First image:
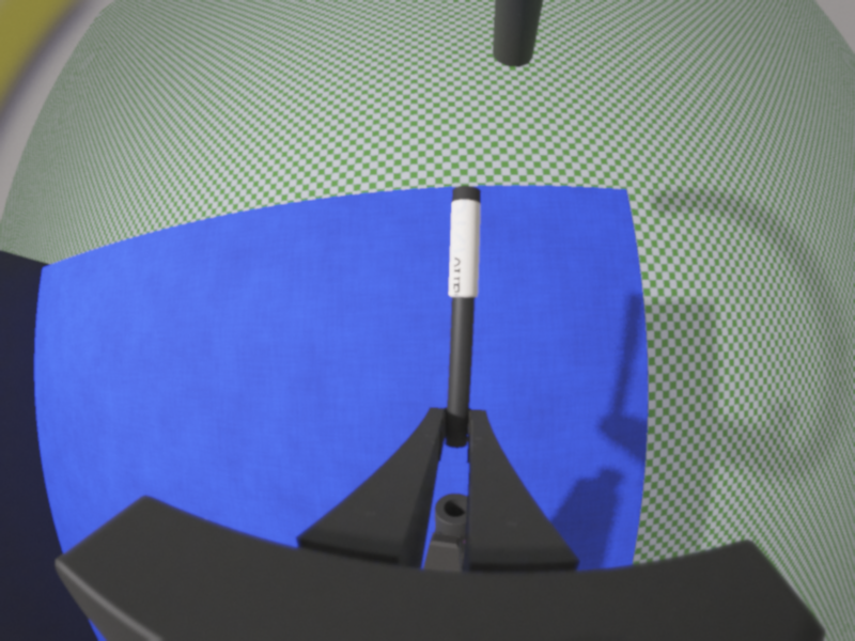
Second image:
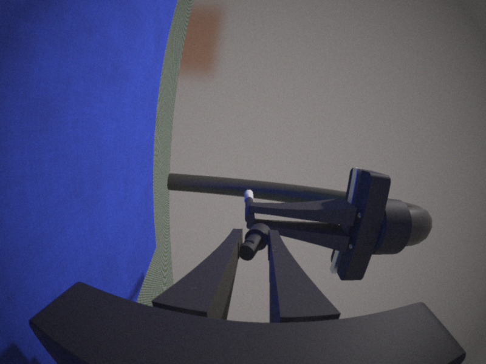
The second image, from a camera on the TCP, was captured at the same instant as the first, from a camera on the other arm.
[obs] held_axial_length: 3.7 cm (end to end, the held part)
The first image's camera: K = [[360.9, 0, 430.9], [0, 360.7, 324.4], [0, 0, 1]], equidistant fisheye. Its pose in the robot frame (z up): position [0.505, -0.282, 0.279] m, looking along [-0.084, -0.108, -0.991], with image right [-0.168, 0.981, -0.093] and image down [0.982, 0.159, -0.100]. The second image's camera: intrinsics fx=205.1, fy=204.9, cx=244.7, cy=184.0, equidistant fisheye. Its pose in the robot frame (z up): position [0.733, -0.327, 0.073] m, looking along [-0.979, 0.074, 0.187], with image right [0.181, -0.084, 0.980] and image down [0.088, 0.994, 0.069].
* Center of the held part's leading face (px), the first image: (455, 507)
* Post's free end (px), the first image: (456, 443)
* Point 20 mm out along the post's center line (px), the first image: (453, 481)
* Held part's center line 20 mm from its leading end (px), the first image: (454, 530)
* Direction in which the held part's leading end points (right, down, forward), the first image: [-0.02, -0.91, -0.41]
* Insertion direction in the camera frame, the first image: [0.04, -1.00, -0.08]
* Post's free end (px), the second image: (249, 218)
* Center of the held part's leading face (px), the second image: (260, 233)
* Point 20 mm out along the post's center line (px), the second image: (250, 226)
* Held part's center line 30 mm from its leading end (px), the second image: (249, 248)
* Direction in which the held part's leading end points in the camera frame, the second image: [0.35, -0.16, 0.93]
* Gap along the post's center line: 29.0 mm
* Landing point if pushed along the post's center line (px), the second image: (258, 221)
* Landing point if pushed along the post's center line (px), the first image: (459, 452)
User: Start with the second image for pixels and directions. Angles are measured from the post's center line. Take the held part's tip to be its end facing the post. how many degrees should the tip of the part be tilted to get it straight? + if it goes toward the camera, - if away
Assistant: +3°
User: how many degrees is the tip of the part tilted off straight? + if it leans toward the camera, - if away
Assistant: -3°
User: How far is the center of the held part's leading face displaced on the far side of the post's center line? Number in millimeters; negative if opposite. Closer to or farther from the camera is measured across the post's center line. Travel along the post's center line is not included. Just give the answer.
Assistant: 3.7
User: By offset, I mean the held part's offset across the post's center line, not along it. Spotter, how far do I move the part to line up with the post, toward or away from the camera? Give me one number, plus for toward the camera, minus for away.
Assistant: +3.7 mm
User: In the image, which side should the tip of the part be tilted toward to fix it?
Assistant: Left
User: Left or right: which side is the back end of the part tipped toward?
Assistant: Left
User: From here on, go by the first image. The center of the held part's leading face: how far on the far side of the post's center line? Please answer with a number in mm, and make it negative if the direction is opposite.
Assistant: -9.0
